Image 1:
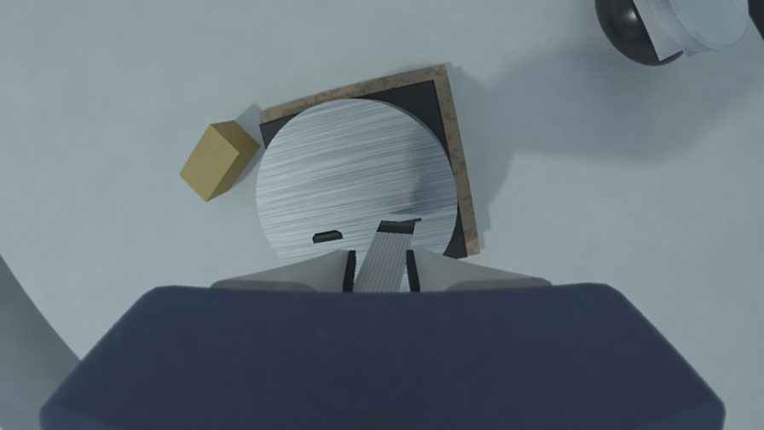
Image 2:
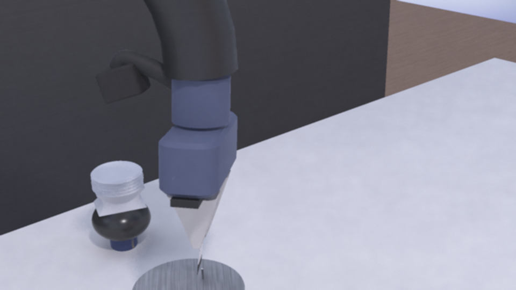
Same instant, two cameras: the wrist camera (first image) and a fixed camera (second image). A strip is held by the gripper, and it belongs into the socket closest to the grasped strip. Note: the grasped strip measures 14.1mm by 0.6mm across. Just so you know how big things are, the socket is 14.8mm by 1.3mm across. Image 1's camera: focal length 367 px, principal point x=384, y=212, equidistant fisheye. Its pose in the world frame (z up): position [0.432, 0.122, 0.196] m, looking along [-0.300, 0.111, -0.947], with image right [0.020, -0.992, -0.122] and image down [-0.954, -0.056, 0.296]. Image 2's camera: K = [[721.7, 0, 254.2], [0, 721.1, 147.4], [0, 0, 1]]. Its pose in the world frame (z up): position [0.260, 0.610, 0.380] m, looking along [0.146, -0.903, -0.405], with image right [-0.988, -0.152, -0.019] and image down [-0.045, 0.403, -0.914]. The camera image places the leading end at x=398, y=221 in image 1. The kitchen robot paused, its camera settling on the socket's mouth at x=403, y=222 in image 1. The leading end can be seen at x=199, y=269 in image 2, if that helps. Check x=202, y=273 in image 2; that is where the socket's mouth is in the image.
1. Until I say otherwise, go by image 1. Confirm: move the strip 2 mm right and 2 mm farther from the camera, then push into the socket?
Not yet. Swing the strip's rear end 8° closer to the camera, pivoting on its leading end. Roll it 13° counterclockwise, as seen from its rear end. Then make that move, and push it straight in.
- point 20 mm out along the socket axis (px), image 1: x=399, y=240
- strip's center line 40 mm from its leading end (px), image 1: x=378, y=279
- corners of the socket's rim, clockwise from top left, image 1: x=386, y=224, x=420, y=218, x=421, y=221, x=387, y=227
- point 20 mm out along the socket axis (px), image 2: x=201, y=252
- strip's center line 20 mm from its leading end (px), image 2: x=200, y=249
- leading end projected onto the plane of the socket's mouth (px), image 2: x=199, y=274
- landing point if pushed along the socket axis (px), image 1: x=399, y=217

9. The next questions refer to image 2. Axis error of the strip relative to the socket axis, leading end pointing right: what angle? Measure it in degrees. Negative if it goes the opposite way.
-7

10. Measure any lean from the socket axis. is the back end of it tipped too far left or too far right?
right
